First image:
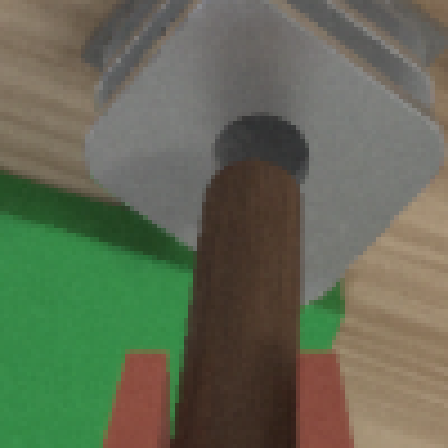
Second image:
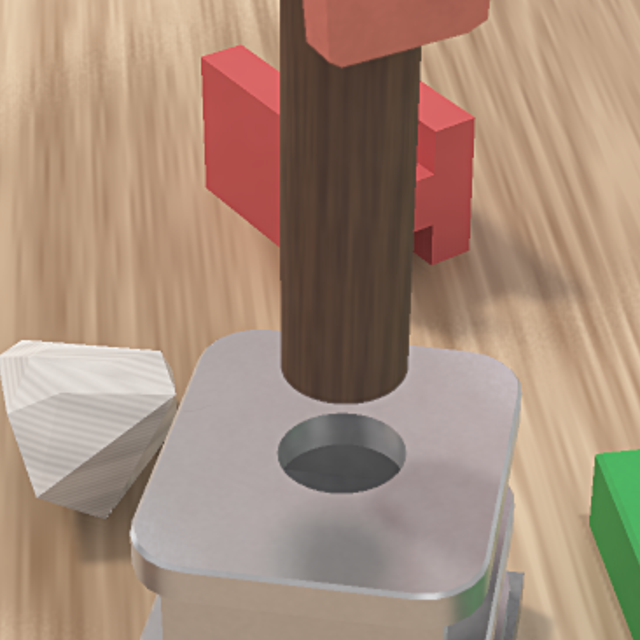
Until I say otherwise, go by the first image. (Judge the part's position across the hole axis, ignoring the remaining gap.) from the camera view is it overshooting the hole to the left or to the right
to the left
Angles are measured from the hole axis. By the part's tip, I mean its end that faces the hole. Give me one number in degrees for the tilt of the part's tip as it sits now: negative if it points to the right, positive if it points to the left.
-1.7°
